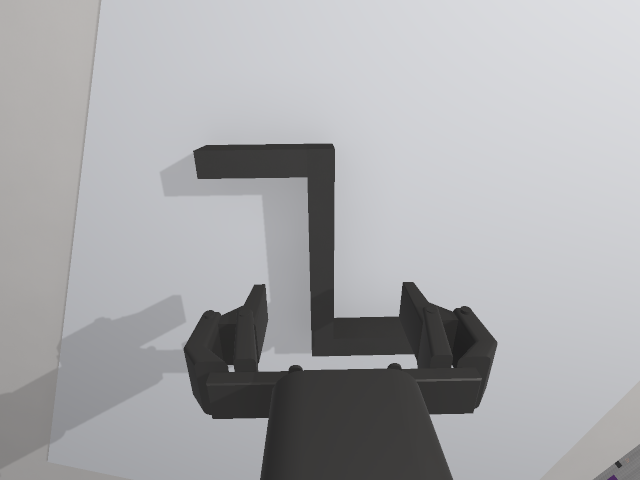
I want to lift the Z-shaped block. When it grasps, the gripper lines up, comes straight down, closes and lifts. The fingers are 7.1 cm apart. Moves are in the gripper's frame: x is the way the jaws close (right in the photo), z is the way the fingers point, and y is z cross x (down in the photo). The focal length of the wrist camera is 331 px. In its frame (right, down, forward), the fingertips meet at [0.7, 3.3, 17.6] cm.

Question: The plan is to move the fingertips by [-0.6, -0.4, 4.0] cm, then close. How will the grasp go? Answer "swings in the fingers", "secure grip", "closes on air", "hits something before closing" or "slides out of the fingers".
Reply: secure grip

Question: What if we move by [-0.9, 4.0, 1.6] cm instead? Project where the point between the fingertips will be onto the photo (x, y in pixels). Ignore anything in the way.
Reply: [316, 342]

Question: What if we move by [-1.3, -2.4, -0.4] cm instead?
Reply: [308, 264]

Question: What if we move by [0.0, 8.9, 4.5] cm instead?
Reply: [329, 367]

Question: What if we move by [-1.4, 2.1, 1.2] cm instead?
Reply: [309, 320]

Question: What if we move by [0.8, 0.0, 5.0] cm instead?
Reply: [341, 259]

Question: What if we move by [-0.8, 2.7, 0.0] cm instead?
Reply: [319, 342]

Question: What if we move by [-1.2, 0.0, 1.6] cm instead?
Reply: [312, 286]
